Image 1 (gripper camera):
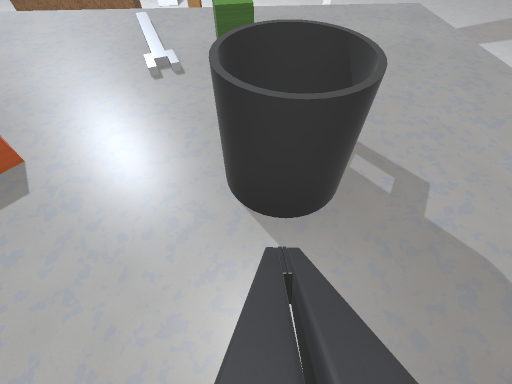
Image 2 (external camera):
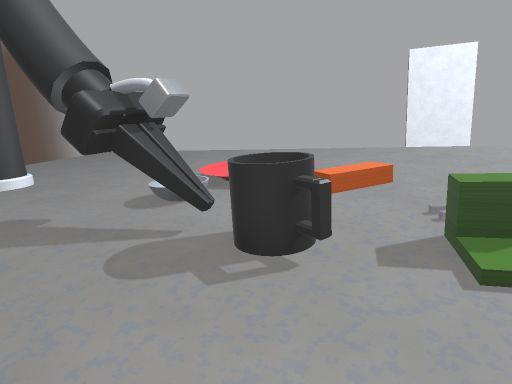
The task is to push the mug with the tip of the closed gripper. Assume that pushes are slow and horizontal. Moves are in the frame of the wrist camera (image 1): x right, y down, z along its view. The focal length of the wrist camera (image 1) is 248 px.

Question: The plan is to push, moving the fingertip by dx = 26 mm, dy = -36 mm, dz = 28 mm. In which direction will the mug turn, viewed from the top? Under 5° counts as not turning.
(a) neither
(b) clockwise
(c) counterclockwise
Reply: c

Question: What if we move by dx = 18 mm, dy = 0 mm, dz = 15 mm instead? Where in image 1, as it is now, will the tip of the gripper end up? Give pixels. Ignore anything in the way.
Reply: (316, 250)

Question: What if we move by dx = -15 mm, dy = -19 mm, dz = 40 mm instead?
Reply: (247, 206)

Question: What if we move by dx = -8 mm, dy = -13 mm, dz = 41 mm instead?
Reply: (260, 217)

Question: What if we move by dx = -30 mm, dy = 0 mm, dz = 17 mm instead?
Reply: (215, 250)

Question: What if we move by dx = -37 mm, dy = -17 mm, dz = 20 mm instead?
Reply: (203, 214)
